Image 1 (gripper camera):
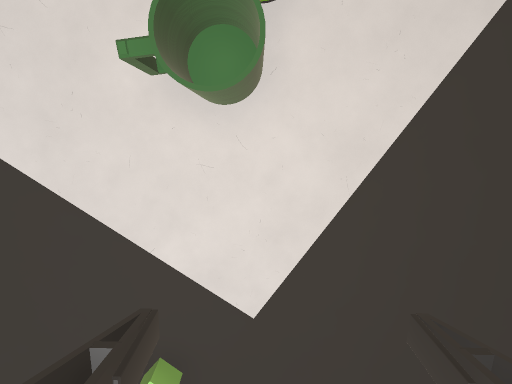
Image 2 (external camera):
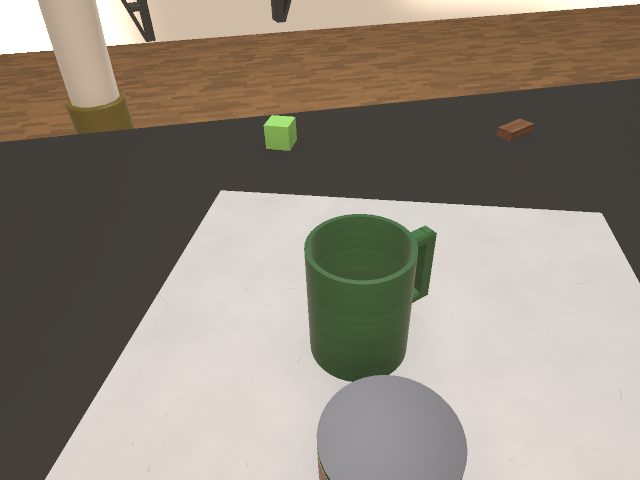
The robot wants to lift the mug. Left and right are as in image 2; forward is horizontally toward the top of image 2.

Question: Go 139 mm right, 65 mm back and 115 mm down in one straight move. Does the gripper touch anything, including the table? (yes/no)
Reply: no
